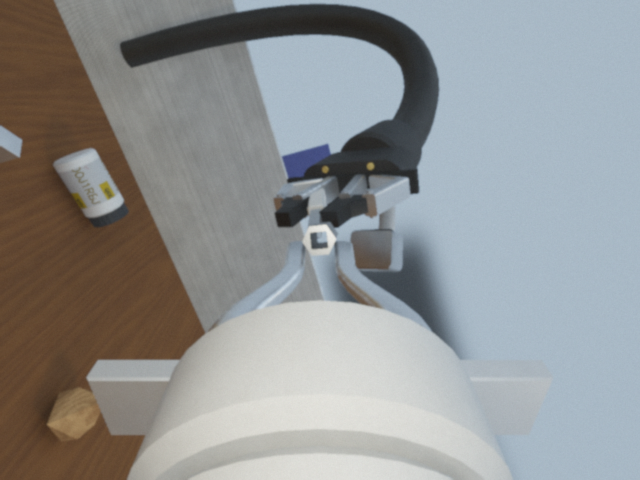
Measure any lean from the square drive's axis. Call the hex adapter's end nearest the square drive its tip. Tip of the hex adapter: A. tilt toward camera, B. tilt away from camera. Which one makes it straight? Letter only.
A
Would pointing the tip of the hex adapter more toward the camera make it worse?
No
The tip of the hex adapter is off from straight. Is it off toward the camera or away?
away
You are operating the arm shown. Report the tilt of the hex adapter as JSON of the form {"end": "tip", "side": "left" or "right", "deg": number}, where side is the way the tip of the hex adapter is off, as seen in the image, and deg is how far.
{"end": "tip", "side": "right", "deg": 4}
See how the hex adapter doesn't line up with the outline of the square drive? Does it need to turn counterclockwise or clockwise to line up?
counterclockwise
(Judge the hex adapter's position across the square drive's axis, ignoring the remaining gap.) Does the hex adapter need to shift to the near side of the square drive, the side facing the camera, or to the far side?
far
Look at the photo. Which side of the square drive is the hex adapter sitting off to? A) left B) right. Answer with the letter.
B
